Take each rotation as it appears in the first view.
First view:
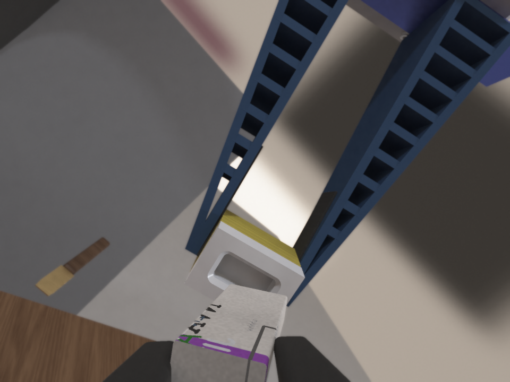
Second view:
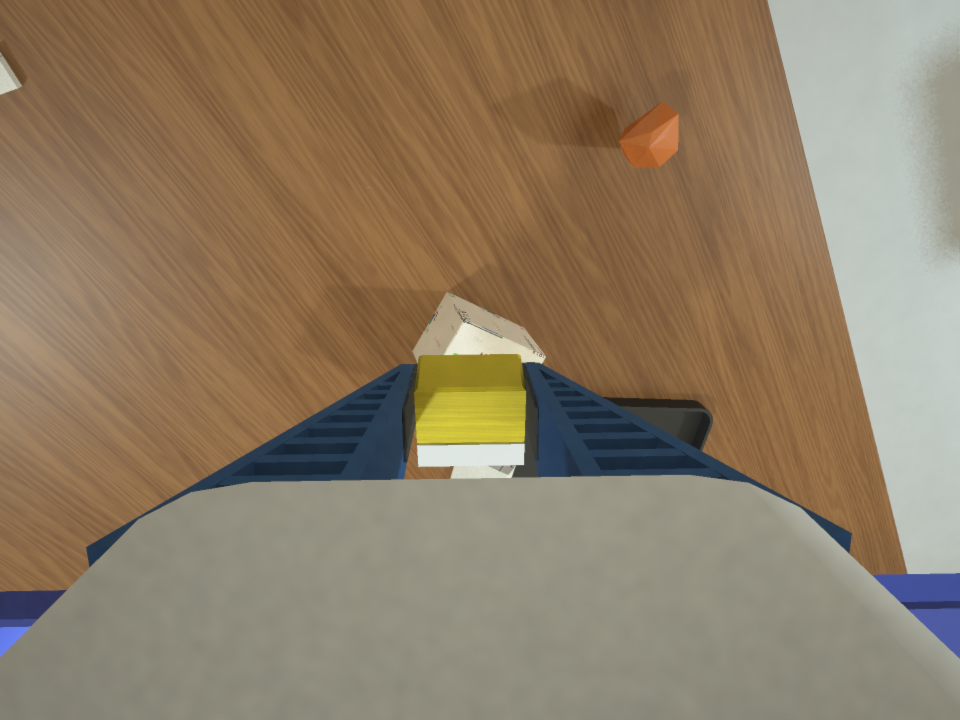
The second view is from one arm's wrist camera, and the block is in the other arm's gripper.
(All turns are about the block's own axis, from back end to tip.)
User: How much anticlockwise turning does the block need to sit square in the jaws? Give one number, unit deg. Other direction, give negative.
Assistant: +10
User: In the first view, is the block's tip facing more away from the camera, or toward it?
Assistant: away
